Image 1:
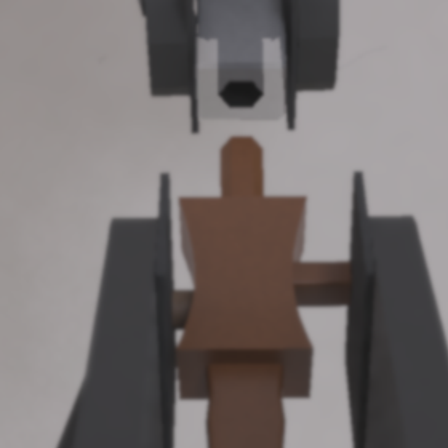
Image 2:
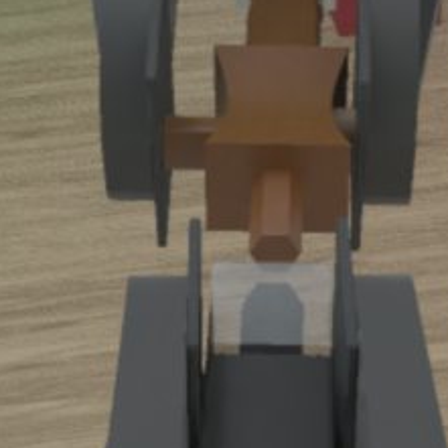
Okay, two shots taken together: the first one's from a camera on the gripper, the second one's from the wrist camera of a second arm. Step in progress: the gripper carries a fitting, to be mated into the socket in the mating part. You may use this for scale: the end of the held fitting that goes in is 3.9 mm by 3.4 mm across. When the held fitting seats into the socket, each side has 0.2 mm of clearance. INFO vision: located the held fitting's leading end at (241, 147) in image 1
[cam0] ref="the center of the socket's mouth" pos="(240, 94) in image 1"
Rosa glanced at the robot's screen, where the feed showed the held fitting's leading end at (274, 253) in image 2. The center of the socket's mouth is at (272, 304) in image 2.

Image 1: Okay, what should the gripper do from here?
It's lined up and straight, so slide it straight in.
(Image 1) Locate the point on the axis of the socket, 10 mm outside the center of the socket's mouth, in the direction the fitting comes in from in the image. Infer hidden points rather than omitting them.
(242, 178)
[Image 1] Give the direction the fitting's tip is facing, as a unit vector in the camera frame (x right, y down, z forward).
[-0.02, -0.83, 0.56]
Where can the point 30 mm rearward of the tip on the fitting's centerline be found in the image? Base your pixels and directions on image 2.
(282, 55)
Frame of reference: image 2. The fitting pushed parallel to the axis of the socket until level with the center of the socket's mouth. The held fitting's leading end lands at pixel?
(272, 304)
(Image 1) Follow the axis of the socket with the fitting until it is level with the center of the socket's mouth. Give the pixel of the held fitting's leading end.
(240, 94)
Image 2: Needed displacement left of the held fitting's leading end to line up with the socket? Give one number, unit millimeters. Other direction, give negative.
0
